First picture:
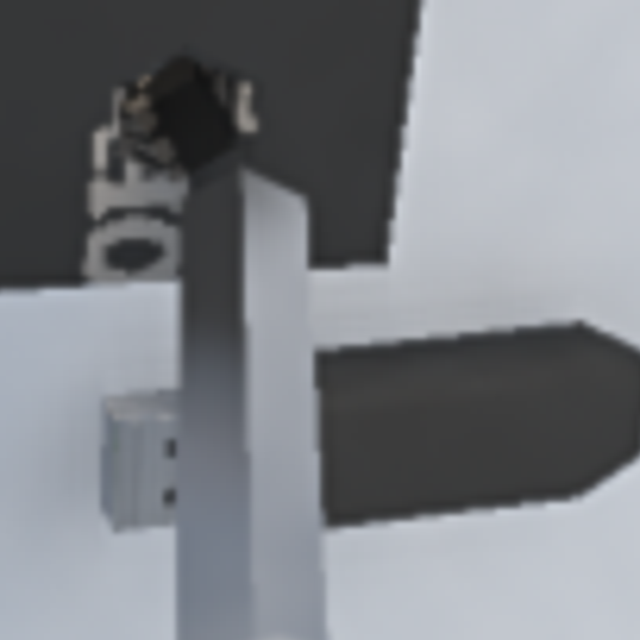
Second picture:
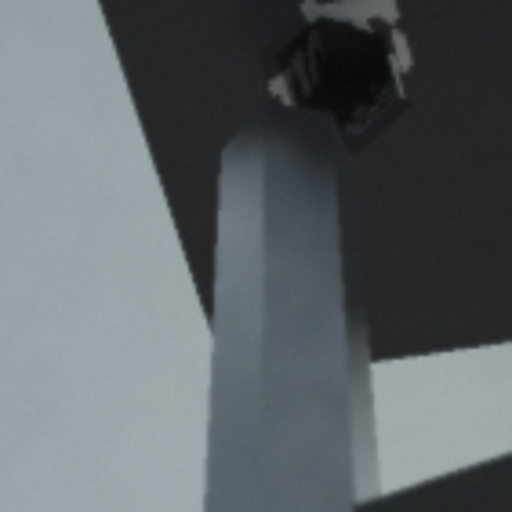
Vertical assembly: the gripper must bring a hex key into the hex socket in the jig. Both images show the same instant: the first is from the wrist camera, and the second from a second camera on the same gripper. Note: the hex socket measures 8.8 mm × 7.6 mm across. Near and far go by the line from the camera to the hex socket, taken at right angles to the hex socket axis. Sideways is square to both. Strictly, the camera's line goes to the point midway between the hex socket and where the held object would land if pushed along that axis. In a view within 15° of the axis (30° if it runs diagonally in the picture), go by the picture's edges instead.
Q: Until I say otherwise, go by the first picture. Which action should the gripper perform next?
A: Swing the hex key's rear end 14 deg to the right and 8 deg further from the camera, pivoting on its tip. Roll it 4 deg clockwise, as seen from its rear end. Then push it straight in.
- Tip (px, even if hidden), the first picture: (241, 227)
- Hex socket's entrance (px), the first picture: (183, 126)
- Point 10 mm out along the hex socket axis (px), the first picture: (229, 208)
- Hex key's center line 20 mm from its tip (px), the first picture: (245, 418)
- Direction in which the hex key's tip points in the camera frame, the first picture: [-0.02, -0.64, 0.77]
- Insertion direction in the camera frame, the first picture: [-0.29, -0.62, 0.73]
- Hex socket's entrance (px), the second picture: (335, 80)
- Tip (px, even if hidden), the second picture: (288, 158)
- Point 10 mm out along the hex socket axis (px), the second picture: (297, 141)
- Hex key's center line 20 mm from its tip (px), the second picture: (290, 279)
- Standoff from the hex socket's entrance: 12.5 mm
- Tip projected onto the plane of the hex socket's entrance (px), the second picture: (335, 82)
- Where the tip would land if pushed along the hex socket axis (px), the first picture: (183, 124)
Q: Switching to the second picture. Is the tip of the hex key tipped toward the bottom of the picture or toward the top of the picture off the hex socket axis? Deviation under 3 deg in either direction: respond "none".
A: Down
